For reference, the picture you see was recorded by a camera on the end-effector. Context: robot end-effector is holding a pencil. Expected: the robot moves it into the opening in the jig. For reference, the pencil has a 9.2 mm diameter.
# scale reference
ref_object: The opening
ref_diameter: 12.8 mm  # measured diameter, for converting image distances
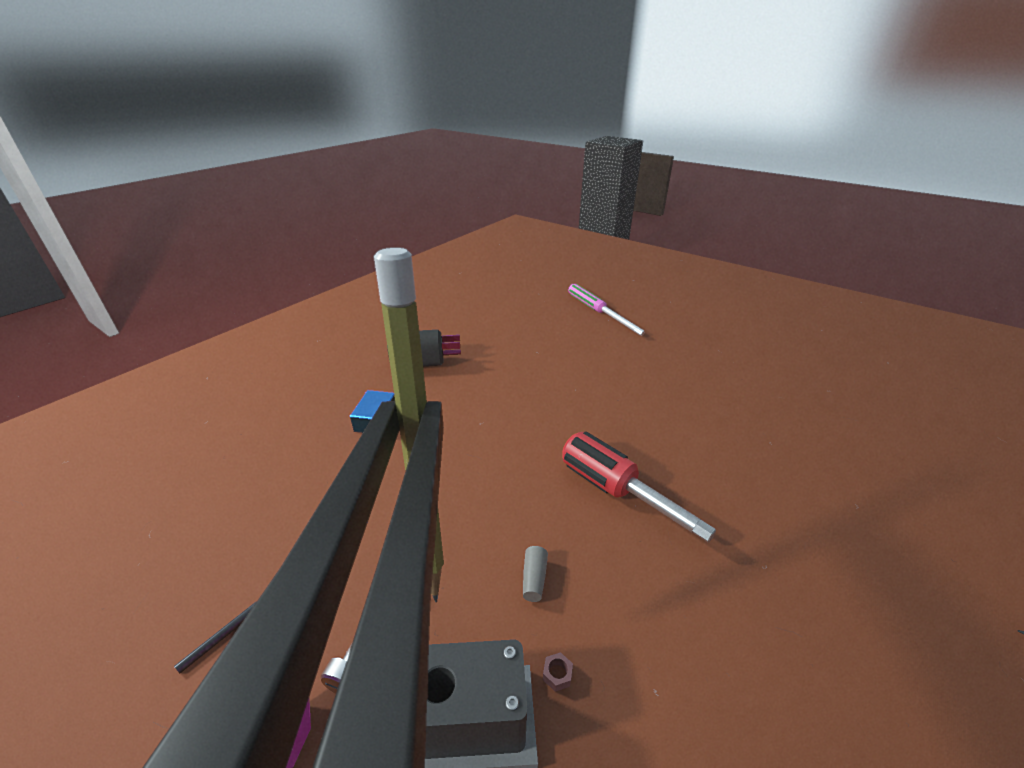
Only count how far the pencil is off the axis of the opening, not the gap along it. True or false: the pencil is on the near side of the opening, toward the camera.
False

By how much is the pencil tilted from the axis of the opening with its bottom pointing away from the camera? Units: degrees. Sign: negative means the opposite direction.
-6

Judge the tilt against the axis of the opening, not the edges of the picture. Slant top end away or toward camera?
toward
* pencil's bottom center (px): [436, 601]
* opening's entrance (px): [438, 684]
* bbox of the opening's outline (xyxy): [422, 666, 455, 702]
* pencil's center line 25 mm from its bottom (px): [430, 556]
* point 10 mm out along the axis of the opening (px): [436, 672]
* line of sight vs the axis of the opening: 23 degrees

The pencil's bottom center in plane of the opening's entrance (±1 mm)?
no
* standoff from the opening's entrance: 27.8 mm
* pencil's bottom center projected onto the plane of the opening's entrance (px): [442, 637]
